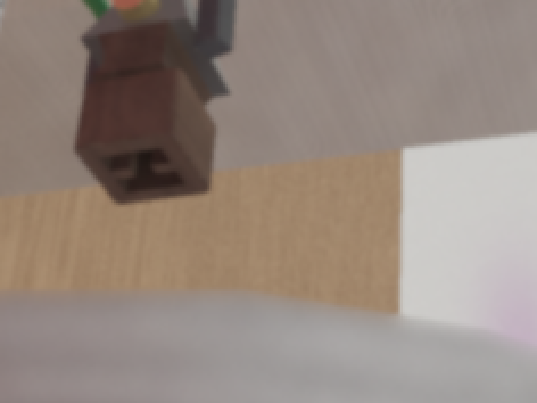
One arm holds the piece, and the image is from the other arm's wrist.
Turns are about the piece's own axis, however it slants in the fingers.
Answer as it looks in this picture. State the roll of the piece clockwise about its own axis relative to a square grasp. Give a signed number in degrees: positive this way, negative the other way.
16
